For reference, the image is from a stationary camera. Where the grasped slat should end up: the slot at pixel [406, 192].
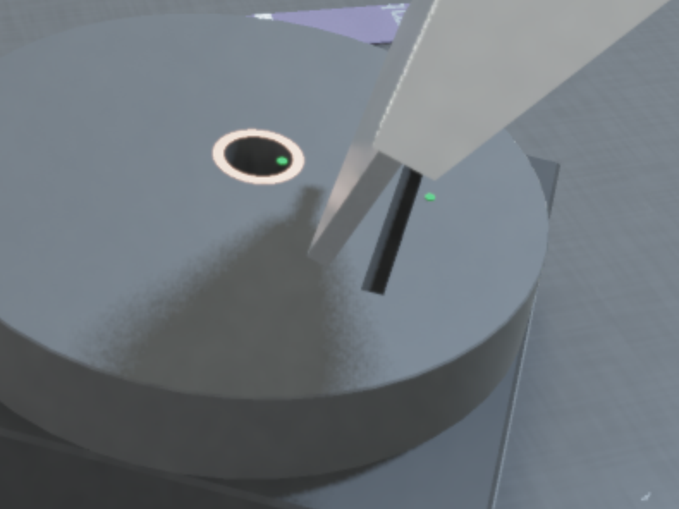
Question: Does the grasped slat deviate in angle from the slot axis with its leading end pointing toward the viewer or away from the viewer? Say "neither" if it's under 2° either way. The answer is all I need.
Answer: Away
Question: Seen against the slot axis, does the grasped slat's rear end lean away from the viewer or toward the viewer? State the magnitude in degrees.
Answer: Toward, 12°
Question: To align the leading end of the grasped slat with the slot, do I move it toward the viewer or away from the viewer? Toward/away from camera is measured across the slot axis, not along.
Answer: Away
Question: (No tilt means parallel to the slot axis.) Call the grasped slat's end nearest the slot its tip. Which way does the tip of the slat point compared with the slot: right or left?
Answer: Left
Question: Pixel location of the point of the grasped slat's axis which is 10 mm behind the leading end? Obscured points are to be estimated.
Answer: (392, 95)
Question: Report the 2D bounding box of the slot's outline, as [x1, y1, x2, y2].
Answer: [360, 105, 444, 295]
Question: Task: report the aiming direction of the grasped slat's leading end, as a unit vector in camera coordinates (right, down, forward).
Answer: [-0.41, 0.50, 0.76]
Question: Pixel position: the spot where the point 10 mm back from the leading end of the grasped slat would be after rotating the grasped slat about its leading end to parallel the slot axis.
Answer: (376, 83)
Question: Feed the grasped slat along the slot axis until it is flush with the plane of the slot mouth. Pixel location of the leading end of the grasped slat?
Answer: (347, 256)
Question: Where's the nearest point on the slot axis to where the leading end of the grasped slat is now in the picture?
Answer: (429, 70)
